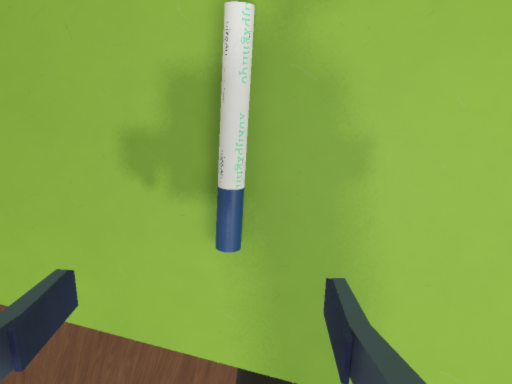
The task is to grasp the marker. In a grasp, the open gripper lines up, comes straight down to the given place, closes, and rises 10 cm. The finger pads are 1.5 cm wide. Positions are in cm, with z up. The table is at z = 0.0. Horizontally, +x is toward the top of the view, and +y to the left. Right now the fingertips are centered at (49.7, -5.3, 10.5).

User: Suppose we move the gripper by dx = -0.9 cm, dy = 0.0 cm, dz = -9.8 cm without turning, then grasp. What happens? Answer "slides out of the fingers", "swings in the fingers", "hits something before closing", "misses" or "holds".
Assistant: holds
